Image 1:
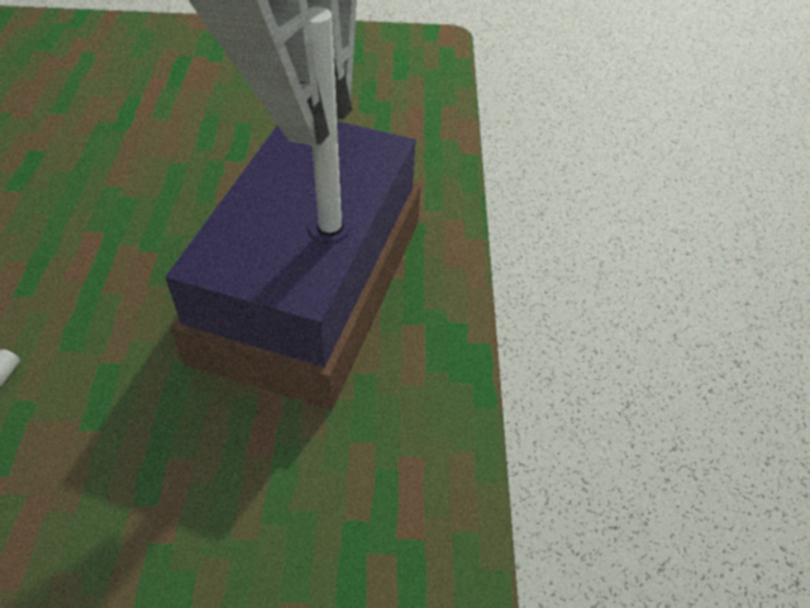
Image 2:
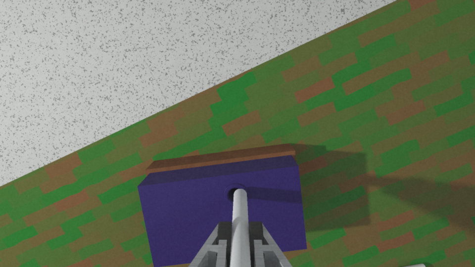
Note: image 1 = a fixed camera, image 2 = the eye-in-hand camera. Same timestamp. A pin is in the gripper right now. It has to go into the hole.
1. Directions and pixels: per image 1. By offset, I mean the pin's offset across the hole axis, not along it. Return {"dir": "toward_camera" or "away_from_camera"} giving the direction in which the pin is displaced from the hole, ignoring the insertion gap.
{"dir": "toward_camera"}
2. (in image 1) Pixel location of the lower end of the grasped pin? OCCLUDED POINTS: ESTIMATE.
(330, 224)
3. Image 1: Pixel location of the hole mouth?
(329, 225)
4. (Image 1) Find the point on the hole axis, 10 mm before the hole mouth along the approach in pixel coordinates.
(327, 204)
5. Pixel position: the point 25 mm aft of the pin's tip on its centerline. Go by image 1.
(326, 166)
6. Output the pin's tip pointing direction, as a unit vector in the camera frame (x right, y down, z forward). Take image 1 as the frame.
[-0.04, 0.64, 0.77]
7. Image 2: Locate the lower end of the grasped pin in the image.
(240, 194)
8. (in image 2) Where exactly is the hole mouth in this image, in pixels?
(235, 195)
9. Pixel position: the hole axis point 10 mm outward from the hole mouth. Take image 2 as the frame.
(235, 202)
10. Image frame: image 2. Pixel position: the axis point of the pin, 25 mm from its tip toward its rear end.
(240, 214)
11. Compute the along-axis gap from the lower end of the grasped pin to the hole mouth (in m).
0.0042
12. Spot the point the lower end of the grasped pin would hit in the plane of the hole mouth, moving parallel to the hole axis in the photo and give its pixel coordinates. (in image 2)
(240, 192)
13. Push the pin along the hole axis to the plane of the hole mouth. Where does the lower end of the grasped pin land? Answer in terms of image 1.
(330, 232)
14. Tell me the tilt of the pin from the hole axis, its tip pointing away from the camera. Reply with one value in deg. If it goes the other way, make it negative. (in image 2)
0
